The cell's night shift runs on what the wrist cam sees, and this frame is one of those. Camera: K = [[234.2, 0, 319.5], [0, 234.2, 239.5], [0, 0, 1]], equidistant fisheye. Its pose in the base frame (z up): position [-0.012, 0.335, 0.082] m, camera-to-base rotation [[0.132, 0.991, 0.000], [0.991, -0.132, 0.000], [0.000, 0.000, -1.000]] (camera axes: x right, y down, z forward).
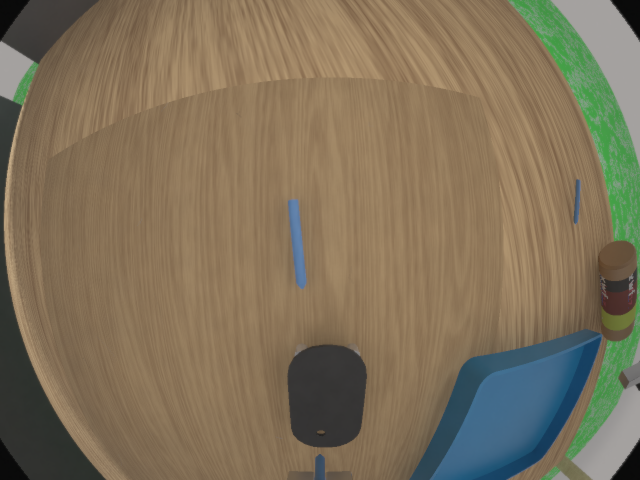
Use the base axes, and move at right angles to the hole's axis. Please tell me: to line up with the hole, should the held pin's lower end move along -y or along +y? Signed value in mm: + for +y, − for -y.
1
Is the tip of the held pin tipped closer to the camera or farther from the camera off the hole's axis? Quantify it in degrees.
0.0°
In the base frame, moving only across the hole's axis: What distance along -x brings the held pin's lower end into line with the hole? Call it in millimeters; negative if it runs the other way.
3
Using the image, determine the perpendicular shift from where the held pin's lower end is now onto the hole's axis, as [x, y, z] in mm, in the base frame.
[-2.5, 0.8, 0.0]
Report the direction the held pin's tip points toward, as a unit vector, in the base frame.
[0.00, 0.00, -1.00]
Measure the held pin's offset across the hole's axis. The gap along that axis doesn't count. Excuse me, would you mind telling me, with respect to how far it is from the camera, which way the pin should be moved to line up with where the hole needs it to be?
Nearer the camera
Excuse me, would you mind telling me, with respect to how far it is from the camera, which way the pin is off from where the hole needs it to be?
Too far from the camera
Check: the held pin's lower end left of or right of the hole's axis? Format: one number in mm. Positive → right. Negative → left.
0
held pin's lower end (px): [319, 454]
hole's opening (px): [321, 433]
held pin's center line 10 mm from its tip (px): [319, 471]
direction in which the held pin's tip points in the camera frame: [0.00, 0.00, 1.00]
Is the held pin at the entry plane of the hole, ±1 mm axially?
no
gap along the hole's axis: 11 mm
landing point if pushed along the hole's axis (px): [319, 436]
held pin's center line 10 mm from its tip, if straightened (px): [319, 471]
